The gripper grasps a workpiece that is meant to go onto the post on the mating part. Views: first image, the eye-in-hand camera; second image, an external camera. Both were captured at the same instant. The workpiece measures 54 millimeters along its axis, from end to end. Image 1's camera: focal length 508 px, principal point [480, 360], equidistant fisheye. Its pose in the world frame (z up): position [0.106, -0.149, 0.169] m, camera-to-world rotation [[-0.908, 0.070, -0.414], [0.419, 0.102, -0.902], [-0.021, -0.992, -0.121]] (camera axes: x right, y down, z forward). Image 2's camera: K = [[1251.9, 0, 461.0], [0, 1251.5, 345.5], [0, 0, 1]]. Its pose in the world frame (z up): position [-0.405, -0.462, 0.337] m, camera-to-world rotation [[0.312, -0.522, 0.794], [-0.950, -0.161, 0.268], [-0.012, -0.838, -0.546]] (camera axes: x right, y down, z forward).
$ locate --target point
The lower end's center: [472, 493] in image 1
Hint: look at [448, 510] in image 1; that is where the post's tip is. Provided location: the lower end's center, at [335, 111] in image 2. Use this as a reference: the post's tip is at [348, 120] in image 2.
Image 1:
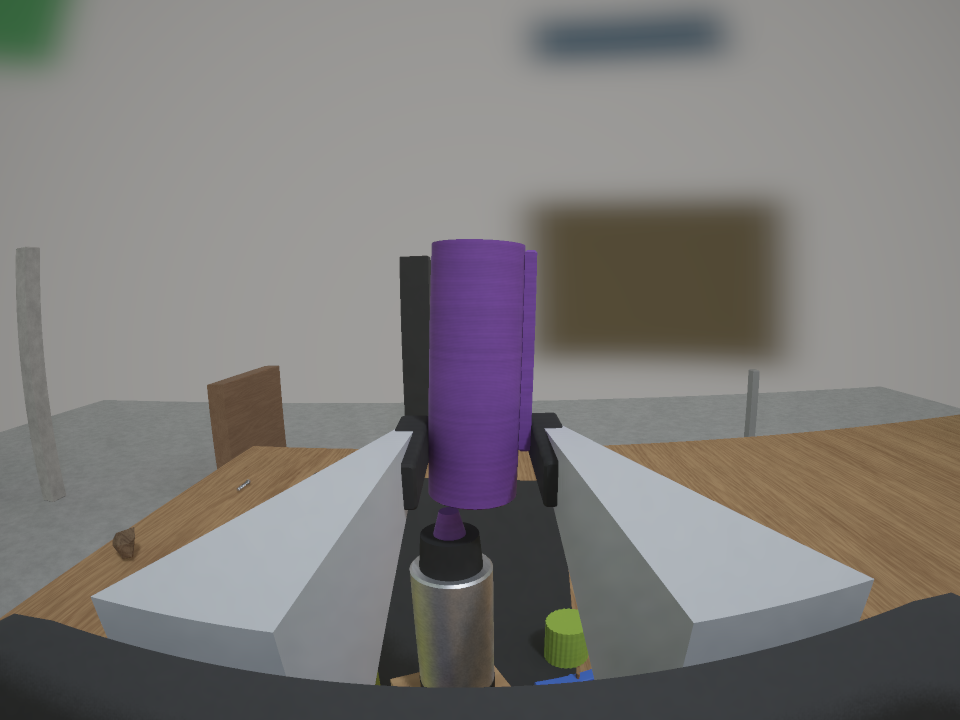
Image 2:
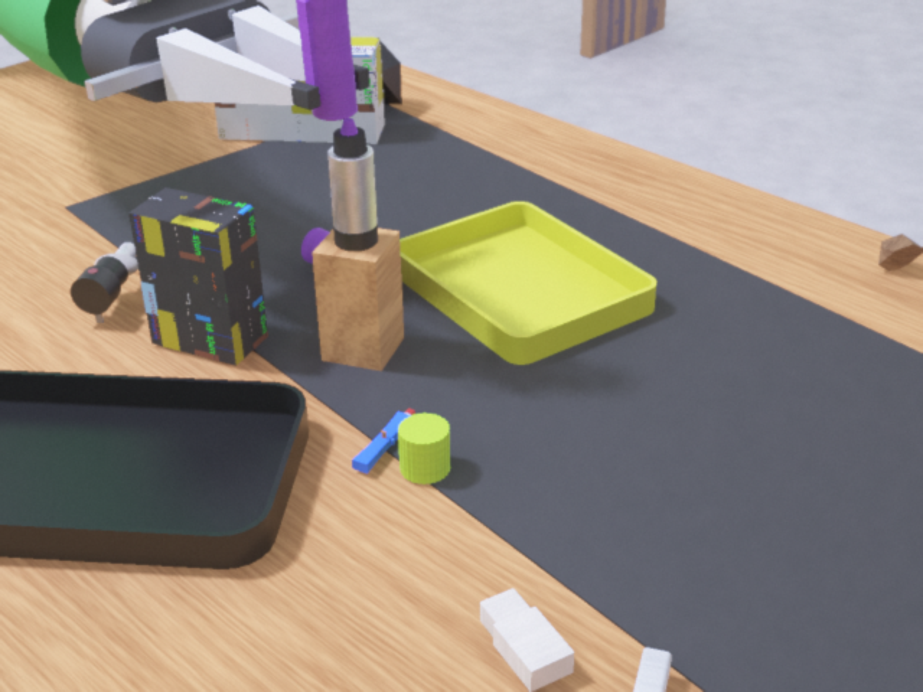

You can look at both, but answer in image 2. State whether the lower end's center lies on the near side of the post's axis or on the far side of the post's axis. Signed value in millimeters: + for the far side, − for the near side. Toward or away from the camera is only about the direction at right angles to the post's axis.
-2.3

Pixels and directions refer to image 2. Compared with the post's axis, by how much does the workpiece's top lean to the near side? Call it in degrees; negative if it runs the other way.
2

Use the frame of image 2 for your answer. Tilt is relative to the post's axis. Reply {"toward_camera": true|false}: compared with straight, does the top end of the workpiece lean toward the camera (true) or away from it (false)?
{"toward_camera": true}

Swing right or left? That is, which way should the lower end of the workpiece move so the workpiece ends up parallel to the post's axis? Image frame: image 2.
left

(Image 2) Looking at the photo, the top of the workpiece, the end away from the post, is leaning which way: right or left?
left

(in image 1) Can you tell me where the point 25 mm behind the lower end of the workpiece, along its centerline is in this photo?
[475, 383]

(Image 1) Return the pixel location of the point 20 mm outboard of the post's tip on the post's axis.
[445, 427]

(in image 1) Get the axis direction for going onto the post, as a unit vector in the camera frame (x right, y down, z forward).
[0.02, 0.99, 0.12]

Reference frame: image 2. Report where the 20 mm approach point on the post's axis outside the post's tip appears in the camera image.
[345, 76]

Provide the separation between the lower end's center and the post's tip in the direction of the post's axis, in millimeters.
5.2 mm

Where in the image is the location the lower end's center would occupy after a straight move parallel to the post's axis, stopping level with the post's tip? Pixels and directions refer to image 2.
[336, 122]

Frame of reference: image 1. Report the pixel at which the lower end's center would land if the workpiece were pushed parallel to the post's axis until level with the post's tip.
[472, 513]
